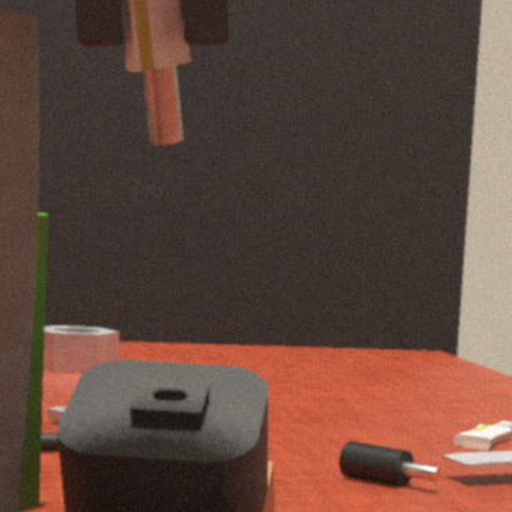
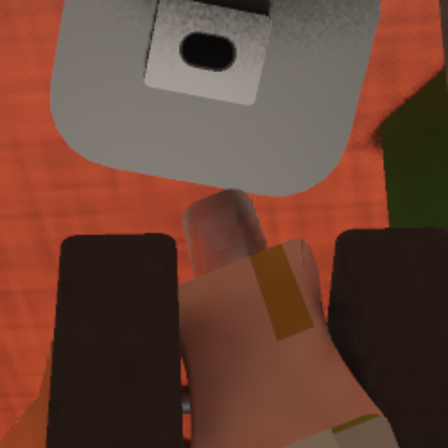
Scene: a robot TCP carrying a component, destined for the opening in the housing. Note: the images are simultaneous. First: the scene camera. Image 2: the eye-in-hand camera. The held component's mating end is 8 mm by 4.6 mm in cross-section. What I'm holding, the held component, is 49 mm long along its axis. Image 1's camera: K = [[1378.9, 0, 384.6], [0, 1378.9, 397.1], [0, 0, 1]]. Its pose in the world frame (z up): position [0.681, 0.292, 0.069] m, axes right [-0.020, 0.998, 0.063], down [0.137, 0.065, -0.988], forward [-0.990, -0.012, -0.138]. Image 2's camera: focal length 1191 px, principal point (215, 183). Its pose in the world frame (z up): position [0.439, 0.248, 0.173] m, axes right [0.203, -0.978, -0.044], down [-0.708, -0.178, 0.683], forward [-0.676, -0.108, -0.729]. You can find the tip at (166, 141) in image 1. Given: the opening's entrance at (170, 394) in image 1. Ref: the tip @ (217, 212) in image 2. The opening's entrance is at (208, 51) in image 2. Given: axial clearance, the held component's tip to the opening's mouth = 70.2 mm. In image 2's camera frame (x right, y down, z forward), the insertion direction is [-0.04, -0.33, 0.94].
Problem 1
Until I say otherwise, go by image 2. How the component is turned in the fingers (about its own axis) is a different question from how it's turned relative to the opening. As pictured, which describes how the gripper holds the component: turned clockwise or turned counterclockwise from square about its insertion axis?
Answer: It's held turned counterclockwise from square.
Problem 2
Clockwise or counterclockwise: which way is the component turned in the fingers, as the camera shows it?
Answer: counterclockwise
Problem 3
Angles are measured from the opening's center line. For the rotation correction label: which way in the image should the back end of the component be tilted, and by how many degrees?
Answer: Left, 3.6°
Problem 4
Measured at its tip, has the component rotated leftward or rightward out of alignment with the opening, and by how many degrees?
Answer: Leftward, 3.6°
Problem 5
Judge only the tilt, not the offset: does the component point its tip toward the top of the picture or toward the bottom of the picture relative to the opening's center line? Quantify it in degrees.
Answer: Up, 1.4 degrees
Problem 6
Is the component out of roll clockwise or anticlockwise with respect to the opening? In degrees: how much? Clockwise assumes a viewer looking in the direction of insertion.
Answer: Anticlockwise, 33.1 degrees
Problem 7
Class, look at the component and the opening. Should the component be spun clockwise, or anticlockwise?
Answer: clockwise
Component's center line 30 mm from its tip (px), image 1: (153, 14)
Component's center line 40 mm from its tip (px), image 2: (273, 406)
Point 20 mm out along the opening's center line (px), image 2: (213, 82)
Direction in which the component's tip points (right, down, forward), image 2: [-0.11, -0.35, 0.93]
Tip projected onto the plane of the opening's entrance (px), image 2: (197, 61)
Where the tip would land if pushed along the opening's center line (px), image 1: (176, 391)
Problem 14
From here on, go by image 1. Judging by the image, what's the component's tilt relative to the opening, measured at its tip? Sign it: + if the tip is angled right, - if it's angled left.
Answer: 3.6°
